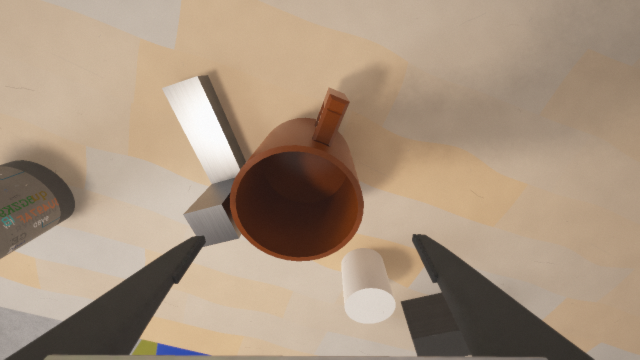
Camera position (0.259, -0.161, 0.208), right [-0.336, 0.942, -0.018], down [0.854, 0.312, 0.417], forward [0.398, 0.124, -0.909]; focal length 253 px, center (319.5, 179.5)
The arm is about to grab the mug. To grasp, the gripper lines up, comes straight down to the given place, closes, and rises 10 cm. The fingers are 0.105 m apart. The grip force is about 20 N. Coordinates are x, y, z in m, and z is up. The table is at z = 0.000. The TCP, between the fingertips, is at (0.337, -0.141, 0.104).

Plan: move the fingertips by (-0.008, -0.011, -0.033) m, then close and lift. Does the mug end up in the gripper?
Yes.
